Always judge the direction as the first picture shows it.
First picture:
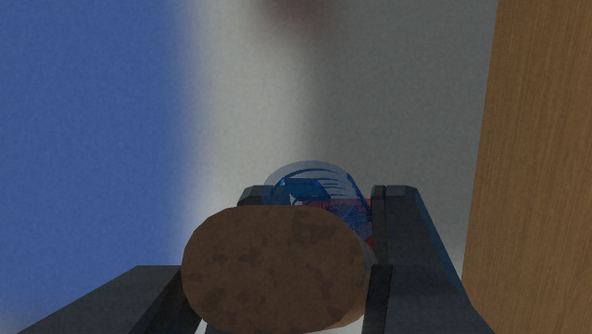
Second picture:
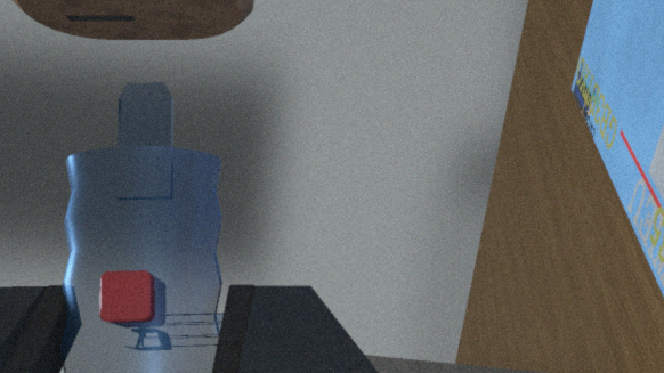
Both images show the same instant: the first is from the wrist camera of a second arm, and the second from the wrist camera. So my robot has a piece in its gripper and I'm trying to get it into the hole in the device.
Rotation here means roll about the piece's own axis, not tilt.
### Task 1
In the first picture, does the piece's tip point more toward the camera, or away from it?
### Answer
toward
